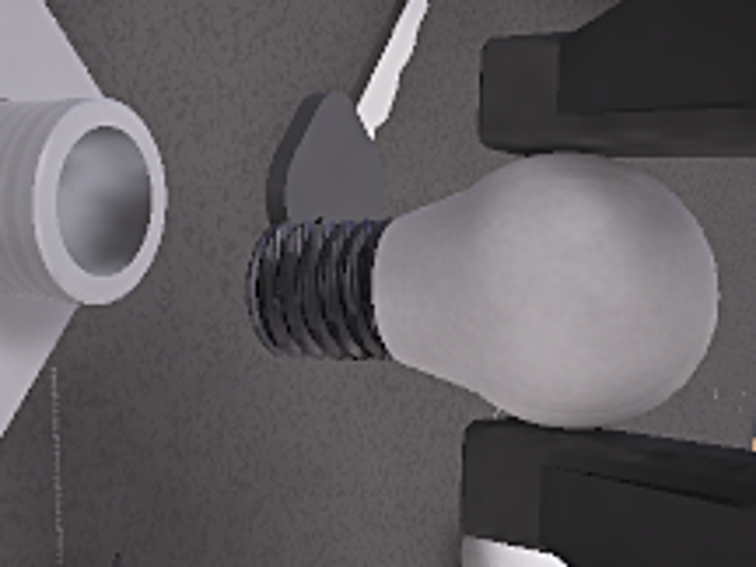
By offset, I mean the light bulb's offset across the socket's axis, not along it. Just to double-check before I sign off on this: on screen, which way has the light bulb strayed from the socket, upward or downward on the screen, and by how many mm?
Downward, 7 mm
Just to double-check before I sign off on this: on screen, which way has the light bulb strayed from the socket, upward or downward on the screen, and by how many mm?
Downward, 7 mm
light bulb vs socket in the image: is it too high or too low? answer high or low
low
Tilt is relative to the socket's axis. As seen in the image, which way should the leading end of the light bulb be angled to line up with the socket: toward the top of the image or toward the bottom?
top
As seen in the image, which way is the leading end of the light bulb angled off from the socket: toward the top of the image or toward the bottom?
bottom
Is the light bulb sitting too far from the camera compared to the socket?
Yes
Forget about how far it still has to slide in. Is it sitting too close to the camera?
No
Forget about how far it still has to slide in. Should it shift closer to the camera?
Yes
